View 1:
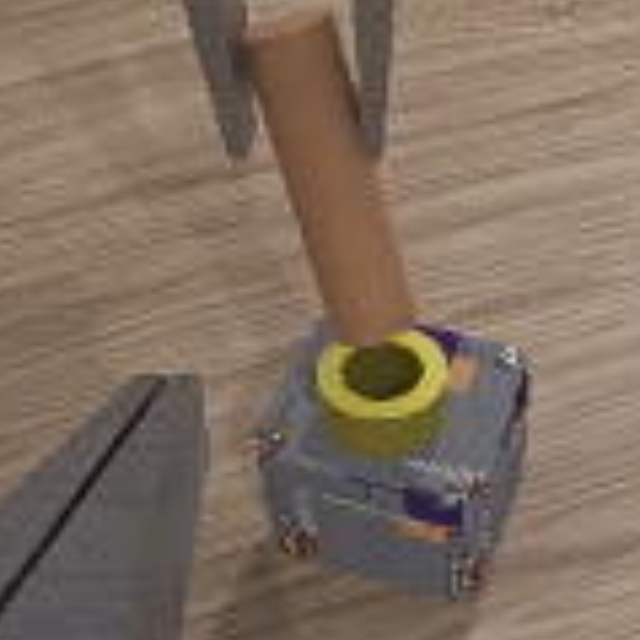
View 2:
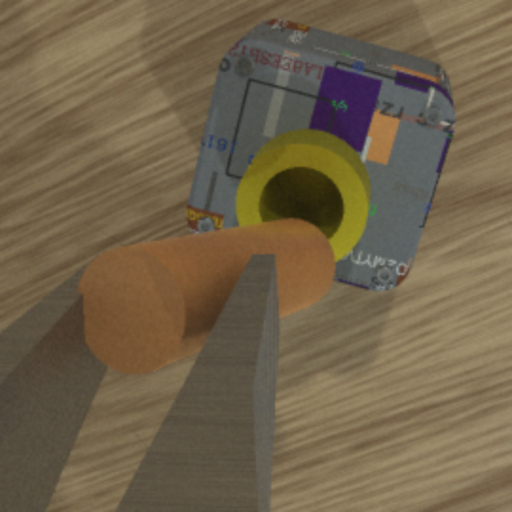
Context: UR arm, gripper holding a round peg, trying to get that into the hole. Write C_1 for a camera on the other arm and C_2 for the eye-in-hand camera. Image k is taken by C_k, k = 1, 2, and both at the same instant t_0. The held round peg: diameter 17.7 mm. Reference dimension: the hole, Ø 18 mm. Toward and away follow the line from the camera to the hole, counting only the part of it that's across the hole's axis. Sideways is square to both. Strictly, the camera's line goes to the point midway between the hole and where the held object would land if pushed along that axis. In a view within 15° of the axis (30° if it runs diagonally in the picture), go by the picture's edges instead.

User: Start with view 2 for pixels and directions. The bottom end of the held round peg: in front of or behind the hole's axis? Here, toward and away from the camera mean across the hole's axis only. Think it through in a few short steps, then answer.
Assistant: View 2: tip at (292, 264), hole at (301, 208)
View 1: tip at (375, 324), hole at (381, 370)
Let g be the gap along the axis, d the offset away from view 2's camera, and s the offset to the right in view 2
s ≈ 1.9 mm
In view 2 it looks 10.8 mm out along the axis: 0.33 g + 0.94 d - 0.01 s = 10.8
In view 1 it looks 9.1 mm out along the axis: 0.71 g - 0.63 d - 0.32 s = 9.1
Solving: g = 18.2 mm, d = 5.1 mm
Final answer: Behind

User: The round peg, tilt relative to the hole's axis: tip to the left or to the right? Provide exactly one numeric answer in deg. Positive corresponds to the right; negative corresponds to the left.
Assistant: 18

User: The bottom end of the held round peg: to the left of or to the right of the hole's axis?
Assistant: Right

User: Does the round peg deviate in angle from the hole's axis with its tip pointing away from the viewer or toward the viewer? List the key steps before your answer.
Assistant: Tip at (292, 264)
50 mm back along its center line: (170, 298)
If it were straight, that would be at (253, 385)
The difference has a component of 46.3 px toward the viewer
At about 5.93 px/mm, that's 46.3 / 5.93 = 7.8 mm
Its rear end leans asin(7.8 / 50) = 9° that way, so its tip points away from the viewer
Final answer: Away
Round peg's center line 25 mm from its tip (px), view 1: (341, 210)
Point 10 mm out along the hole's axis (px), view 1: (379, 335)
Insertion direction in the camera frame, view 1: [0.00, 0.67, 0.74]
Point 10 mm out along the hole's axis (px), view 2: (295, 223)
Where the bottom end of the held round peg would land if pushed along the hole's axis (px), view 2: (302, 232)
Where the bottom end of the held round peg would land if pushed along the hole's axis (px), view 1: (379, 388)

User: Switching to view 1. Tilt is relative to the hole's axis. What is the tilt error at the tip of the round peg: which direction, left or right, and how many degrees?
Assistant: Right, 12°

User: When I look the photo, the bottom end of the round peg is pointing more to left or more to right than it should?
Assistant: right
